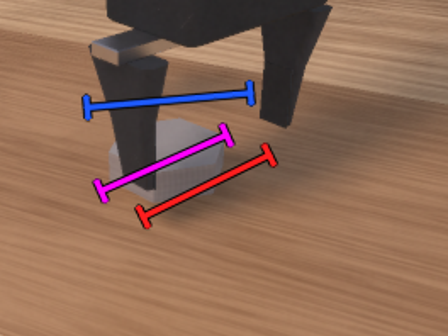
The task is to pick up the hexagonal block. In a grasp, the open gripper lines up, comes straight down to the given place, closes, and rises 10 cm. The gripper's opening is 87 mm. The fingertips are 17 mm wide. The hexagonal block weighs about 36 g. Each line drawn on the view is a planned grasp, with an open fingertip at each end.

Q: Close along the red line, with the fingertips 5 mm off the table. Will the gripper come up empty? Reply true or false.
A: true
